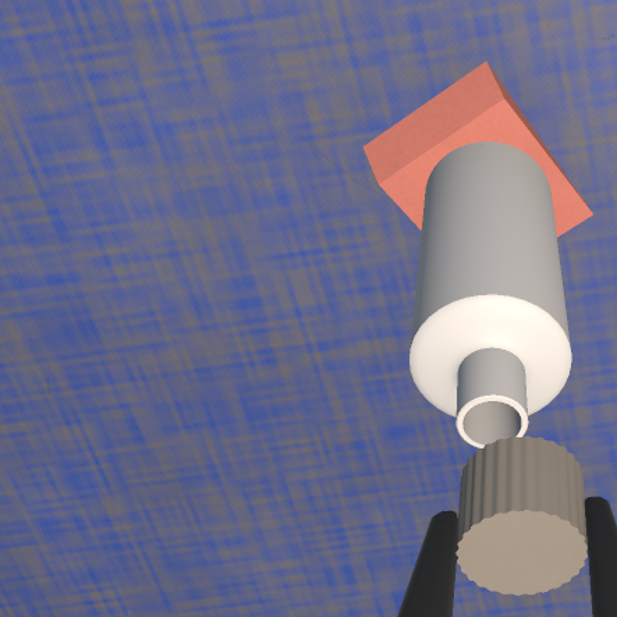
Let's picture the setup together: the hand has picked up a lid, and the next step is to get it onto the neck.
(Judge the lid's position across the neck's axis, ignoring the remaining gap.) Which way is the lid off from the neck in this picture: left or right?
right
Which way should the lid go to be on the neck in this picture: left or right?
left
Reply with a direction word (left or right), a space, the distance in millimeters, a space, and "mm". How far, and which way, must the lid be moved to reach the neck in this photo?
left 4 mm
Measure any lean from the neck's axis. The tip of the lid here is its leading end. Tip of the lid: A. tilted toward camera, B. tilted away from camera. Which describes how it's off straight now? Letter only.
A
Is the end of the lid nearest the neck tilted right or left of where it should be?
right
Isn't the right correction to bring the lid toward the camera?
No
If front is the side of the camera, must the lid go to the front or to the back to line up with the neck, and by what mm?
To the back, 1 mm.
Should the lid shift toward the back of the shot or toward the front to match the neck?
Toward the back
